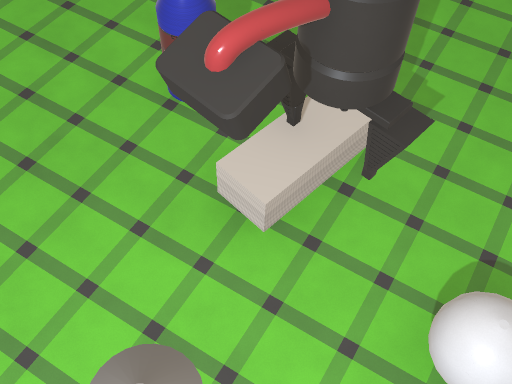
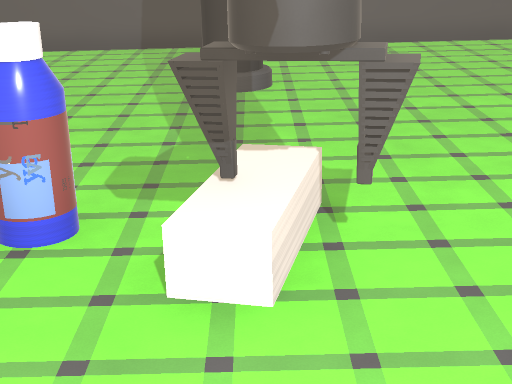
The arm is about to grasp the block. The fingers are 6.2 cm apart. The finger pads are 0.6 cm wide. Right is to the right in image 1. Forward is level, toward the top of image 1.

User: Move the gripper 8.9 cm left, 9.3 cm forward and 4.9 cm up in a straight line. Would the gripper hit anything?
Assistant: Yes.
